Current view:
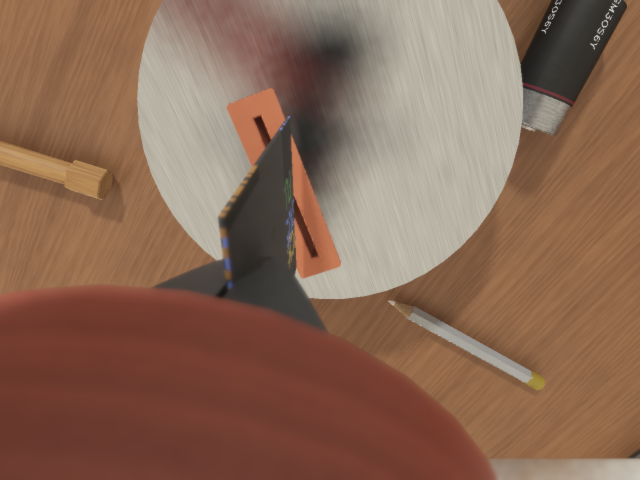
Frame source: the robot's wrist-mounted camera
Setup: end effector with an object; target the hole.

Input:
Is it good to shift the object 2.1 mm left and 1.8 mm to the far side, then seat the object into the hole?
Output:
Not yet. Swing the object's back end 2.4° to the near side, pivoting on its leading end. Roll it 19.7° counterclockwise, as seen from its back end. Then make that move, and slide it straight in.
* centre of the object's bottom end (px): (292, 197)
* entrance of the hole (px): (287, 191)
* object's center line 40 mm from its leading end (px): (276, 248)
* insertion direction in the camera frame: [0.00, -0.40, 0.92]
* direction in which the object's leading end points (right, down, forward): [0.02, -0.43, 0.90]
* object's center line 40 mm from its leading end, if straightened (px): (279, 242)
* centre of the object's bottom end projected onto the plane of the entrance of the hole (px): (294, 189)
